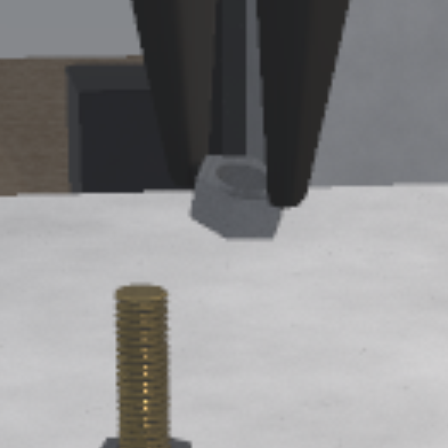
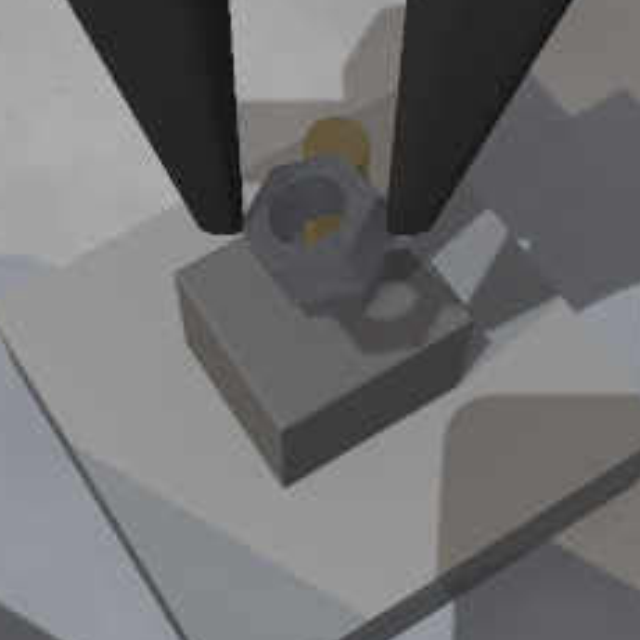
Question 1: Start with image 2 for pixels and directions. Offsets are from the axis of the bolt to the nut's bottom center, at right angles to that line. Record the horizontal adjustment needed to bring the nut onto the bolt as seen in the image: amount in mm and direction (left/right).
1 mm right

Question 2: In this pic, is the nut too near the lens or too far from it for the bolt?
Too near

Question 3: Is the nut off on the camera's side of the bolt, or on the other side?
the camera's side

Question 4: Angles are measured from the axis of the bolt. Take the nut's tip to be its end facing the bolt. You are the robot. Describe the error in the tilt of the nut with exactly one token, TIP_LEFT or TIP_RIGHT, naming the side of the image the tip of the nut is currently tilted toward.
TIP_RIGHT

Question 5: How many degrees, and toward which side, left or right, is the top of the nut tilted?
18 degrees, left

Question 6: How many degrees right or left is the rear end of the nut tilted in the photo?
18° left.
